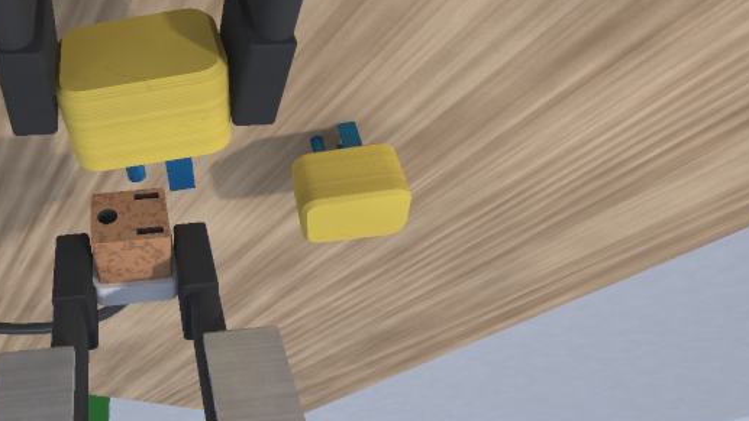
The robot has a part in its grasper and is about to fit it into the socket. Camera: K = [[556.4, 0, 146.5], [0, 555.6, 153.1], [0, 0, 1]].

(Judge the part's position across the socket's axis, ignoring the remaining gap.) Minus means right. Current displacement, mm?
-8.9 mm
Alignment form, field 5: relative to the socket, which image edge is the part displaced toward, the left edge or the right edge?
Right edge
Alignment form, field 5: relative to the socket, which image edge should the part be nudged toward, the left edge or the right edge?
Left edge
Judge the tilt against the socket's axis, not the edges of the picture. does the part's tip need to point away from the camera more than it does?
no
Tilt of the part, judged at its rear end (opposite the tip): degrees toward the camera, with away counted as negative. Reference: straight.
3°
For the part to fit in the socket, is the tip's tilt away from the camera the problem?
Yes
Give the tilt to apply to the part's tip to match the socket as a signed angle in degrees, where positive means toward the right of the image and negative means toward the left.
-5°
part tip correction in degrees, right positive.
-5
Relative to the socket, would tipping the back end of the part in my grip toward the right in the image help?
Yes
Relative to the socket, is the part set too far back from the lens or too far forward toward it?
Too far back from the lens, 1.8 mm.
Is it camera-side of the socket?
No.
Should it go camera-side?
Yes.
